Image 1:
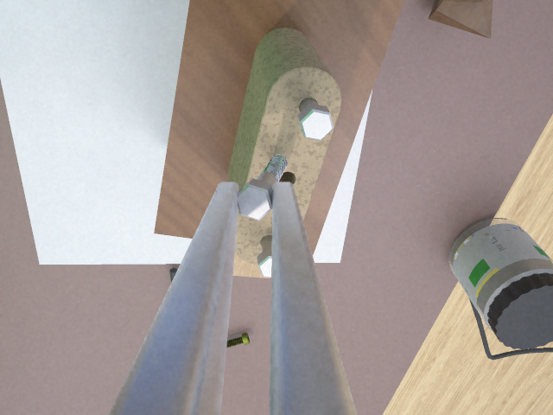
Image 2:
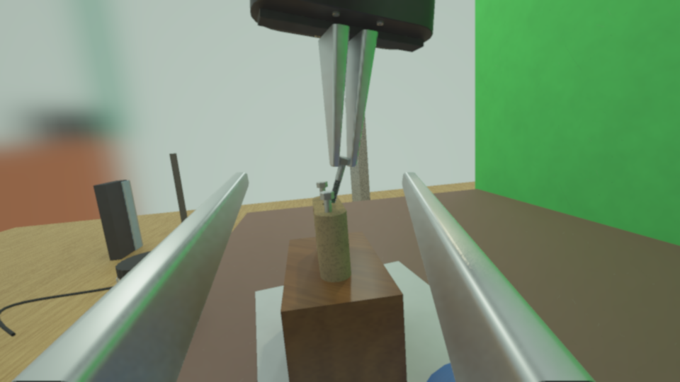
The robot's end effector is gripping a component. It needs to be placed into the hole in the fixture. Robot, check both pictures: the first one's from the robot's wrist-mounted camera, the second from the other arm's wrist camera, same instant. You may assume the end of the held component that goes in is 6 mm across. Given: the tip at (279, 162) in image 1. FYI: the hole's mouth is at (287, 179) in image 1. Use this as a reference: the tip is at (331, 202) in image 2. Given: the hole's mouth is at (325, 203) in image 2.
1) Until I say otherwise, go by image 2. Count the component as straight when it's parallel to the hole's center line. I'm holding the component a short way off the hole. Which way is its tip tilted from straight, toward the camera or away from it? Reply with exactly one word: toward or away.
away
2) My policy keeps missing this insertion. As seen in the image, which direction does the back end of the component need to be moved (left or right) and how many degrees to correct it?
Left, 20 degrees
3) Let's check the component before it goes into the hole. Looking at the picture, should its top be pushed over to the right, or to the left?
Left
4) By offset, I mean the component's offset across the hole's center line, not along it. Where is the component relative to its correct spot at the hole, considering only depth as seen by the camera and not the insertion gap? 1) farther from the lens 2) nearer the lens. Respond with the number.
2
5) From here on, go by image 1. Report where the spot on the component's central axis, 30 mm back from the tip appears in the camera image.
(260, 191)
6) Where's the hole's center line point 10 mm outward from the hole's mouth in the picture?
(290, 194)
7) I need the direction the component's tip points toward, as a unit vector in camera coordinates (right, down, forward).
[0.18, -0.36, 0.92]
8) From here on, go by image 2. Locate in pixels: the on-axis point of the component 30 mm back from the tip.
(341, 168)
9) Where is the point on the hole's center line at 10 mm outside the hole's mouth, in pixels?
(324, 192)
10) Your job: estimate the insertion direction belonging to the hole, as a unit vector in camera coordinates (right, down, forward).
[0.08, 0.98, 0.17]
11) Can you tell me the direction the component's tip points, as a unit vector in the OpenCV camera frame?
[-0.26, 0.94, 0.23]
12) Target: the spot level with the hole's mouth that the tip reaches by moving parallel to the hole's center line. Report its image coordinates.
(332, 205)
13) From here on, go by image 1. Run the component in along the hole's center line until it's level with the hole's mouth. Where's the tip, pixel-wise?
(278, 159)
